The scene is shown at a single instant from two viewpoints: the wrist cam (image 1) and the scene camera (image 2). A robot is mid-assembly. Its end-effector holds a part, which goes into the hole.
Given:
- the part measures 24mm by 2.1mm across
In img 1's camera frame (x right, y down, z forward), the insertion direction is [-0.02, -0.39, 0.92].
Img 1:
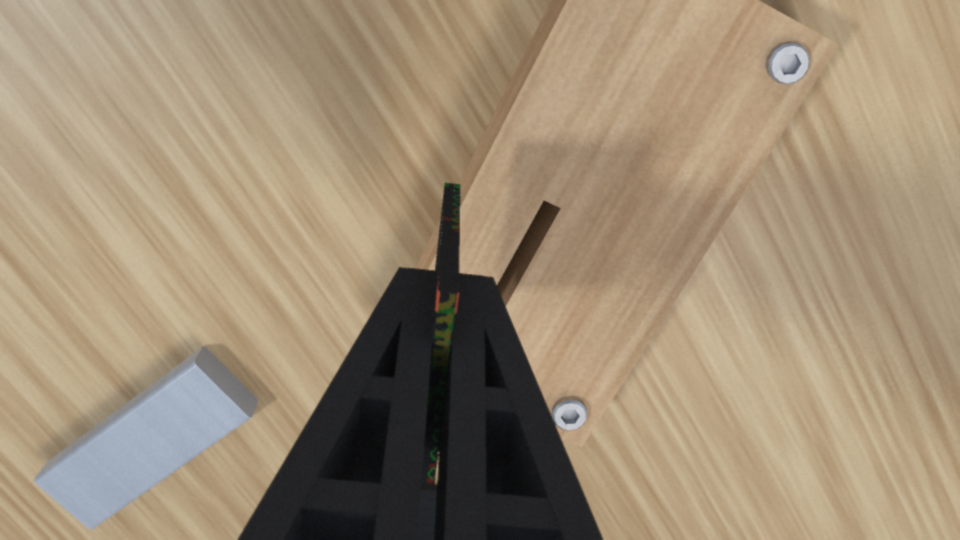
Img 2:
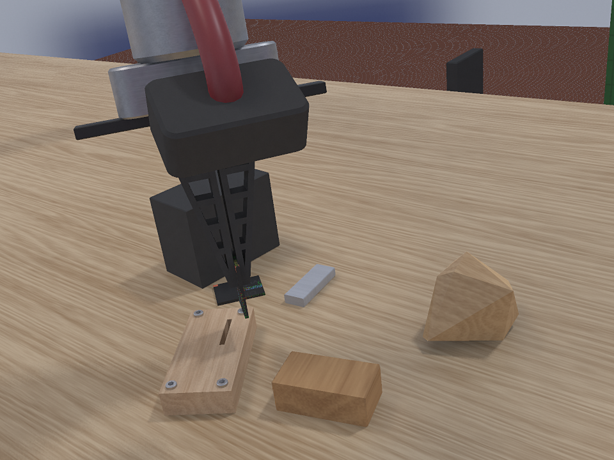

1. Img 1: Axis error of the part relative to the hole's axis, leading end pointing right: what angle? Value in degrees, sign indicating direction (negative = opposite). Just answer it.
0
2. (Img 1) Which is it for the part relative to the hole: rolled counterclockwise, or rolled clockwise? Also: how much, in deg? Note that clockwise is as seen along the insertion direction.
Counterclockwise, 19°
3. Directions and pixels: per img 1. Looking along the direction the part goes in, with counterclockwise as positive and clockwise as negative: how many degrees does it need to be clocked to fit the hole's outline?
-19°
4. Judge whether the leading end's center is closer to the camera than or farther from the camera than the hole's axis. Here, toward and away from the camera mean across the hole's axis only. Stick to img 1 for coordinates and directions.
Closer
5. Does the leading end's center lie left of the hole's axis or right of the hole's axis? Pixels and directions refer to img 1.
Left
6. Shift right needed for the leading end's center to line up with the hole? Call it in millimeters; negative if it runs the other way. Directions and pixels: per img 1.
11
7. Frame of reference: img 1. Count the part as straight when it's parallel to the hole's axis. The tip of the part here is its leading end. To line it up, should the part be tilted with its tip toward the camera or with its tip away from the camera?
Tilt it 2° with its tip away from the camera.
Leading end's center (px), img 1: [442, 265]
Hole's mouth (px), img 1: [515, 271]
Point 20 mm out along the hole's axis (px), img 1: [523, 327]
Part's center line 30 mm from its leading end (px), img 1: [436, 383]
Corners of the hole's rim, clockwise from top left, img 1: [543, 200], [560, 208], [488, 337], [471, 330]
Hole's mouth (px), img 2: [225, 331]
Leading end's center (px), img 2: [243, 308]
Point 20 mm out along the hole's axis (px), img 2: [219, 302]
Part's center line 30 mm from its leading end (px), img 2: [234, 260]
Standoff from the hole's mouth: 17 mm
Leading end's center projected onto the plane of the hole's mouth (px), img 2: [248, 333]
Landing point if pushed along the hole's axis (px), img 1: [444, 222]
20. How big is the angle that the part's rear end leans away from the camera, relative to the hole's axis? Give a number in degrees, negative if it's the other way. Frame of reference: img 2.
2
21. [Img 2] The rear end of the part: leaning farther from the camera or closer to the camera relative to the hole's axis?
Farther
